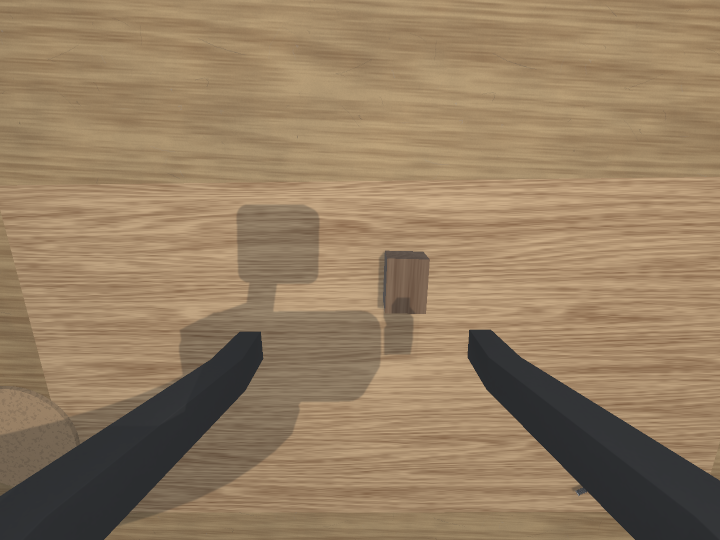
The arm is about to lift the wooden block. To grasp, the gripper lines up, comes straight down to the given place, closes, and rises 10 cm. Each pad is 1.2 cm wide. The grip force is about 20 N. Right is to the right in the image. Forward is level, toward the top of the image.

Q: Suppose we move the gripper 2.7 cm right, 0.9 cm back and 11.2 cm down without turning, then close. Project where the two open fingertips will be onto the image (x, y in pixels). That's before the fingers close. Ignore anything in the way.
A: [347, 283] and [459, 282]

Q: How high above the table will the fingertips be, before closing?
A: 2.4 cm

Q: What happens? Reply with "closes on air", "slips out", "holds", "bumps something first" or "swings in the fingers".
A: holds

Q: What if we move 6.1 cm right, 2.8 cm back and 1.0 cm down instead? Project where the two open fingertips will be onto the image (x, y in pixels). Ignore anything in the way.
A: [415, 394] and [599, 393]

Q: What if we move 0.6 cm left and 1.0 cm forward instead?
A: [244, 319] and [454, 317]
